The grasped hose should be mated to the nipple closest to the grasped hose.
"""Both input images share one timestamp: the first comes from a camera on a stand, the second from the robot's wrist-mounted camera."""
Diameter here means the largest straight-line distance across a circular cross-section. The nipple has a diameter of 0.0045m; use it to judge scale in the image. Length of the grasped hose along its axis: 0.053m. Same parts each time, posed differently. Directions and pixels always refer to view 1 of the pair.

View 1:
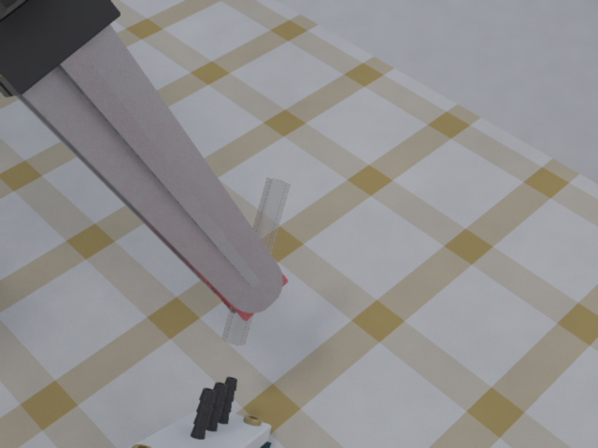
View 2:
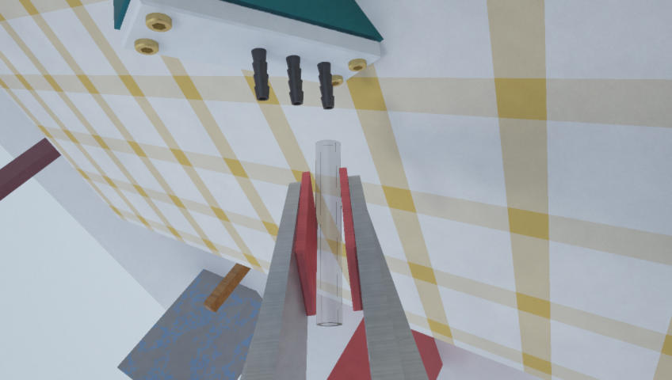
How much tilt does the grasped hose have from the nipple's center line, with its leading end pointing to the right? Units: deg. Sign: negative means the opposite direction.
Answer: -2

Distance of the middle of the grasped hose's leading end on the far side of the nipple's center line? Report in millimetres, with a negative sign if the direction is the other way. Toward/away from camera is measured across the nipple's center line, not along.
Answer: -2.4

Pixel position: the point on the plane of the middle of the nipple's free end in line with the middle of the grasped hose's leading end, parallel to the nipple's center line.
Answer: (224, 378)

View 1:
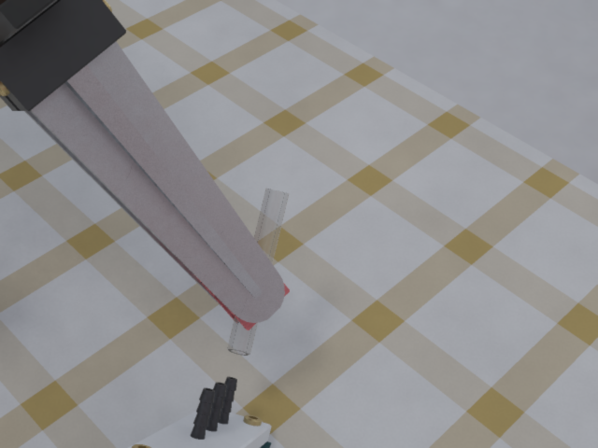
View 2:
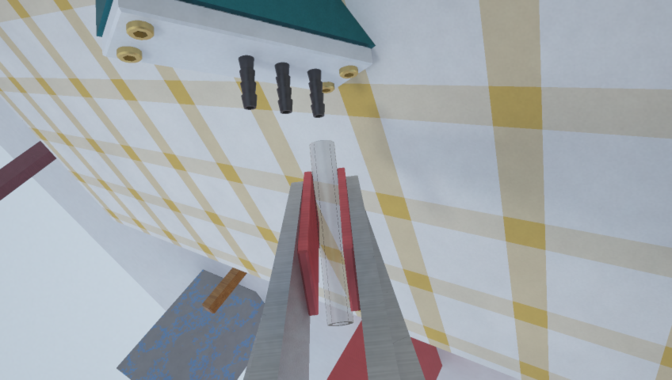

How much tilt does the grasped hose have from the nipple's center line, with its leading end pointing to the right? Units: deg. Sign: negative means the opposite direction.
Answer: 0

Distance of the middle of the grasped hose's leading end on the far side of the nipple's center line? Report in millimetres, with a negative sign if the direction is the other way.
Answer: 0.0

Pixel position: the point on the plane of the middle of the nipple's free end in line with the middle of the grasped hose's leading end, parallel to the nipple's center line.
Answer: (232, 378)

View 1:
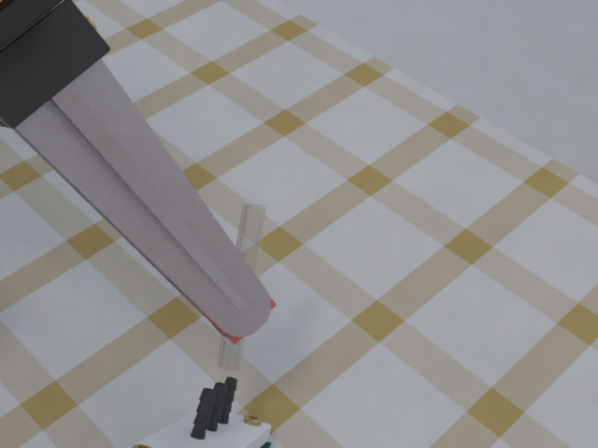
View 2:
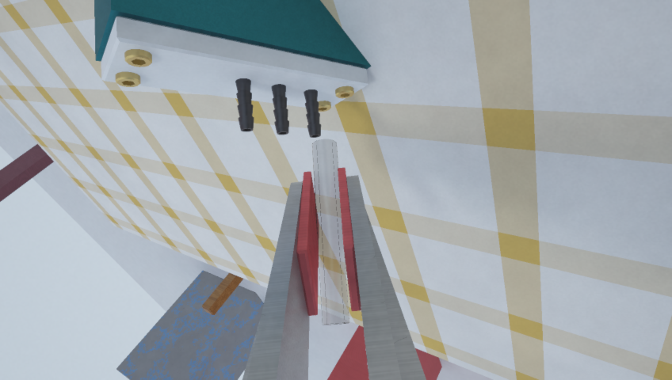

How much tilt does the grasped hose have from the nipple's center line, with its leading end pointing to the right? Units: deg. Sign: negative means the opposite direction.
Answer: +4

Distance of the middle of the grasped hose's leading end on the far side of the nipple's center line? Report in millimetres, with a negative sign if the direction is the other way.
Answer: +2.0

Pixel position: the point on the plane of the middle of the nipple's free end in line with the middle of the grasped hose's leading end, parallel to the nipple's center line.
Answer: (226, 375)

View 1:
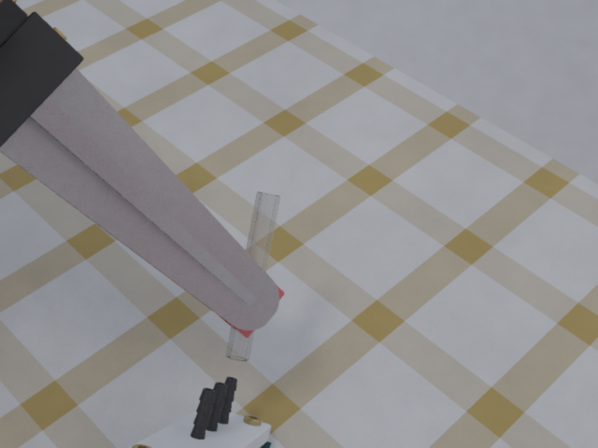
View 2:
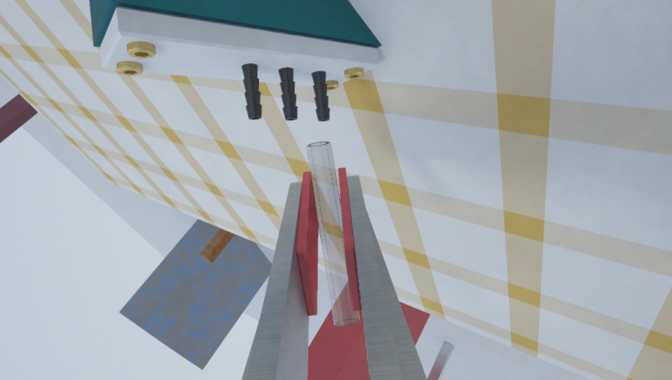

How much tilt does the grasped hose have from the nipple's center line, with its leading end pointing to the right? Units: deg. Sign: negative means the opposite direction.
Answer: +3

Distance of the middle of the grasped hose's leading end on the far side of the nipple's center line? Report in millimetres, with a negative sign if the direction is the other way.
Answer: -2.6

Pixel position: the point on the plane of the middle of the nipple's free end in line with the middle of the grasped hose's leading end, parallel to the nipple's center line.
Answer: (232, 380)

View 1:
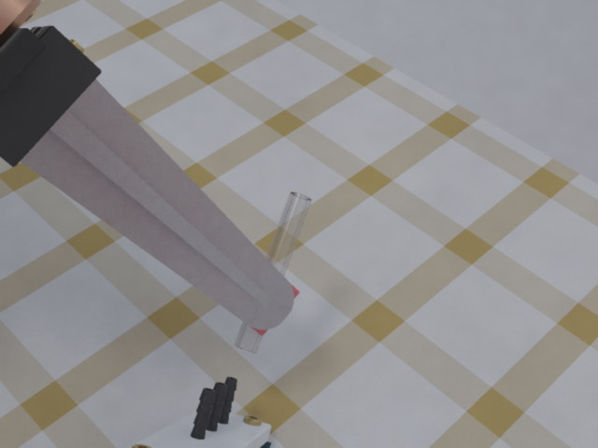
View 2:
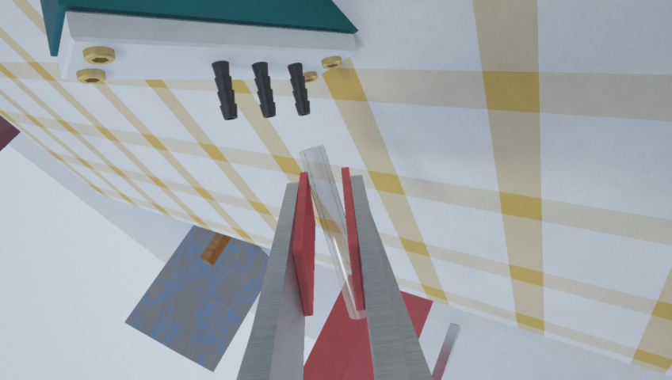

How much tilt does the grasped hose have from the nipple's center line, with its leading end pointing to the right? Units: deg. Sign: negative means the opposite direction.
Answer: -7

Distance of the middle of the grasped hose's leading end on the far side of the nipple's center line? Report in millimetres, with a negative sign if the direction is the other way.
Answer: +0.7

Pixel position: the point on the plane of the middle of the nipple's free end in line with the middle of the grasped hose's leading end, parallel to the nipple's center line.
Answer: (237, 379)
